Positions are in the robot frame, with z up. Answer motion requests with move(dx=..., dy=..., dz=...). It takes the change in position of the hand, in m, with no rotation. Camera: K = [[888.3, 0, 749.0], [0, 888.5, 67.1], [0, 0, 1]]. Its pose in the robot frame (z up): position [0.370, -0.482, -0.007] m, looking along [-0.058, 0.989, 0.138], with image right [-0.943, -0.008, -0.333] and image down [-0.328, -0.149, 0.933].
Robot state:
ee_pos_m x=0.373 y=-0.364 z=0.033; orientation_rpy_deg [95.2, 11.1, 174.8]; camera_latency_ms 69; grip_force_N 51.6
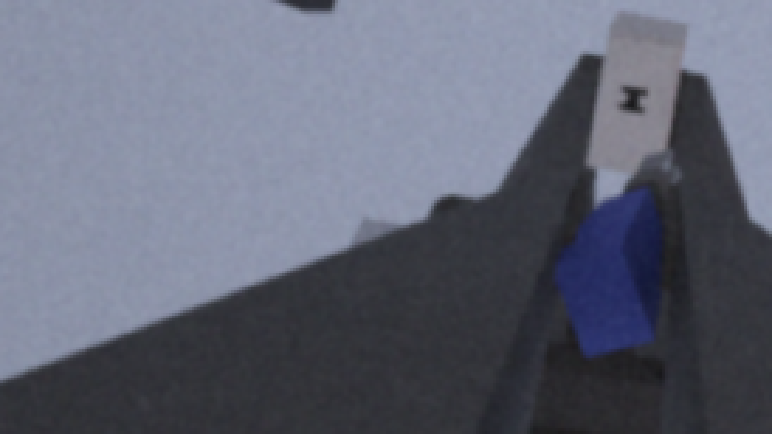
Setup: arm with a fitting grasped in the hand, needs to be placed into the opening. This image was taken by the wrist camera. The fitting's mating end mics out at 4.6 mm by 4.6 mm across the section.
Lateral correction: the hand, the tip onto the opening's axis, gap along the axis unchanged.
move(dx=0.008, dy=-0.001, dz=-0.001)
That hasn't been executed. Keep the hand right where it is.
move(dx=0.000, dy=0.000, dz=0.000)
